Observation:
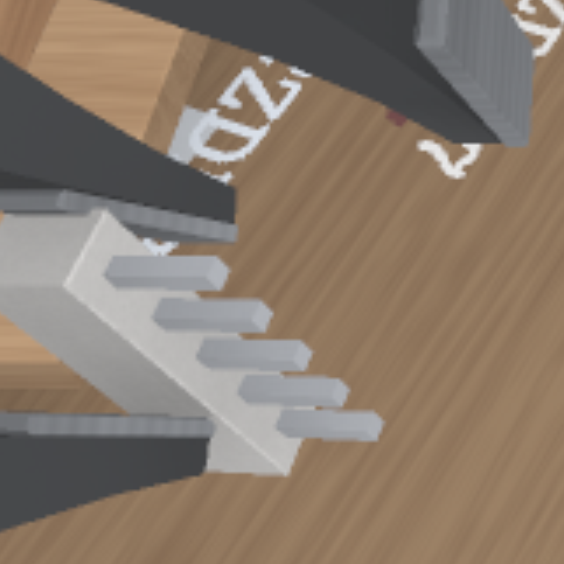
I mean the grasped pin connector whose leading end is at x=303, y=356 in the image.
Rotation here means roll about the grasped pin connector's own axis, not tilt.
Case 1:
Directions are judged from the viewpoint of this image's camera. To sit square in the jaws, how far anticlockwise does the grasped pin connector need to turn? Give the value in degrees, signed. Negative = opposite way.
27
